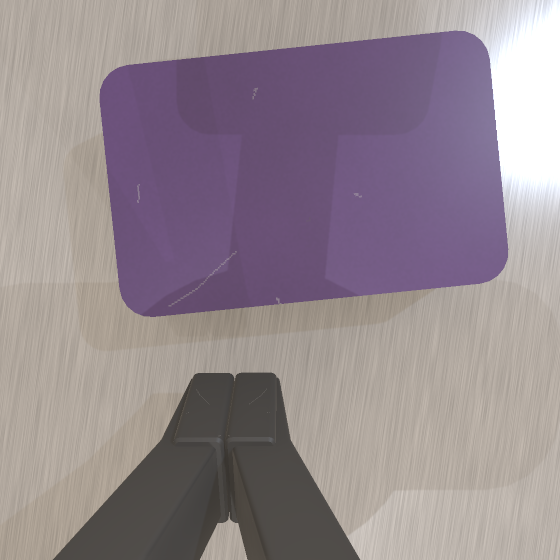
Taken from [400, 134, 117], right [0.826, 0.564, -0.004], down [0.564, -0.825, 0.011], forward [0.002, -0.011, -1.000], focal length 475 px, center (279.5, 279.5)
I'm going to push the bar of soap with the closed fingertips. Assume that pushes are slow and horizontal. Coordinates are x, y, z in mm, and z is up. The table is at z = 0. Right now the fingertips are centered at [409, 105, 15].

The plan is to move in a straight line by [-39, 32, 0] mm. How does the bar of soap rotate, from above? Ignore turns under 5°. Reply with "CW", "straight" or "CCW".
CW

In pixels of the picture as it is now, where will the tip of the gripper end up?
[170, 183]

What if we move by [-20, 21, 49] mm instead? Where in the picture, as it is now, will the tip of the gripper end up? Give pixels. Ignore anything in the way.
[154, 283]
